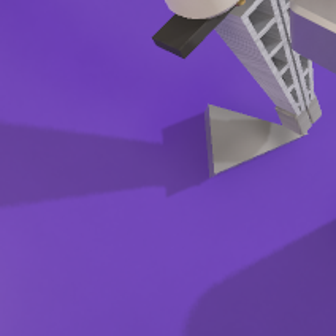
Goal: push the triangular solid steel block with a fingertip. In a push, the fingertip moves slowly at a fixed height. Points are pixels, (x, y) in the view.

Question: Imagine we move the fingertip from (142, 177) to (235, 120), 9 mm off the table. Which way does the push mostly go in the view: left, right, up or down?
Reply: right

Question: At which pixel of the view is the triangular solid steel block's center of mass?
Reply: (240, 139)

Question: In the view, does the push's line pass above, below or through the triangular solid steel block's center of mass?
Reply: Above it

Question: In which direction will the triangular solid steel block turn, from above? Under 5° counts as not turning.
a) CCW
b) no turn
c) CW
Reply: c
